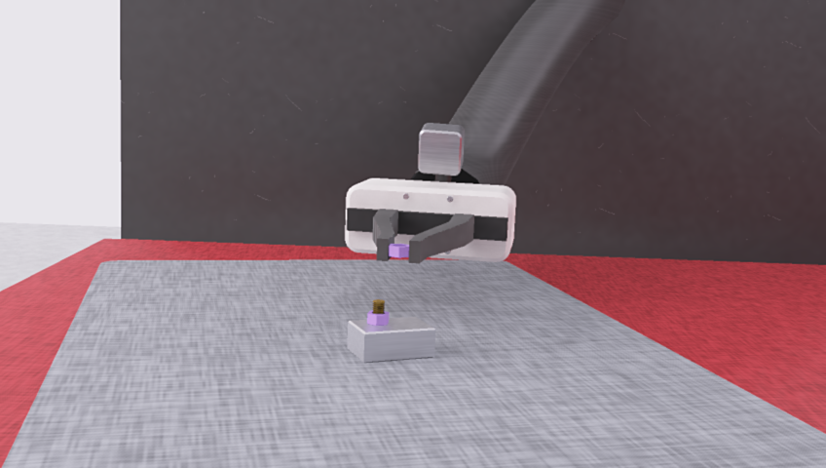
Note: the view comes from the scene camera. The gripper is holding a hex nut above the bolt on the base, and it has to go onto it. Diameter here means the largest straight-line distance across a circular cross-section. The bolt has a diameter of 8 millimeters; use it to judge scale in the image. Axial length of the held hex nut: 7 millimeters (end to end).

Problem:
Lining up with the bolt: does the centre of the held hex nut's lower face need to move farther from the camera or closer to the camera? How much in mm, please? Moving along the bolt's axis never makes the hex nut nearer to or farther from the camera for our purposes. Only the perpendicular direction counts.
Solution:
Hard to tell from this view: probably between 3.0 mm closer and 9.0 mm farther. A closer look or another angle would help.
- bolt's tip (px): (378, 300)
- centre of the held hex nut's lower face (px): (399, 255)
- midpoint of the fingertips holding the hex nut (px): (398, 251)
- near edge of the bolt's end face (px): (378, 302)
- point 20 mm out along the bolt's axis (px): (380, 270)
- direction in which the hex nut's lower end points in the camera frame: [-0.04, 0.99, 0.15]
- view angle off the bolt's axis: 77 deg
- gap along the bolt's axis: 29.8 mm
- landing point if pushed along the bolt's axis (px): (397, 301)
